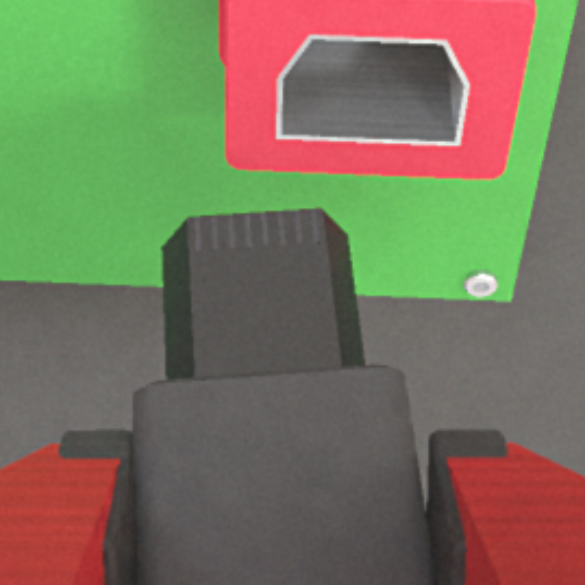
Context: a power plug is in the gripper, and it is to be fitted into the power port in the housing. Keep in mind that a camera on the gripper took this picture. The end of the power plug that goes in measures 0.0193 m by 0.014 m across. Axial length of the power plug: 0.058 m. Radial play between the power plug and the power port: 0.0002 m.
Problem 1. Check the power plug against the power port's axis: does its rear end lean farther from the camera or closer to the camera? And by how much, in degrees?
Farther, 12°

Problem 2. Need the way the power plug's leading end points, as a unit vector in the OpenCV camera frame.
[-0.08, -0.80, 0.60]

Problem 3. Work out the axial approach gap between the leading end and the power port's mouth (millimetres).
16.1 mm

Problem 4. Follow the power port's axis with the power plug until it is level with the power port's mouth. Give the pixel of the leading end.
(261, 136)

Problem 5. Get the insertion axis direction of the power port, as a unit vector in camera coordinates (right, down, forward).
[0.04, -0.66, 0.75]

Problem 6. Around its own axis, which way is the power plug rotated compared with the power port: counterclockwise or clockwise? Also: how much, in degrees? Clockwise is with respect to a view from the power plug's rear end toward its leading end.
Counterclockwise, 1°

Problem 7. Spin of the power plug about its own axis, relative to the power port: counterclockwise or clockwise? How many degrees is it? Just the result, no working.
Counterclockwise, 1°

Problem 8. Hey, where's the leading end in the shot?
(255, 245)

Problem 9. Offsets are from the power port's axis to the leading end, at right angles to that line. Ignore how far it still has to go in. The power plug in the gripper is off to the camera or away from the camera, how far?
Away from the camera, 7.2 mm.

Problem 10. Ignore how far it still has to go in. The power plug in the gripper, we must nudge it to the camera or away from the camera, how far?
To the camera, 7.2 mm.

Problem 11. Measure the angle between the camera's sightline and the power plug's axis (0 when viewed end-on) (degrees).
61°

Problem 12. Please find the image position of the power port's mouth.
(372, 91)
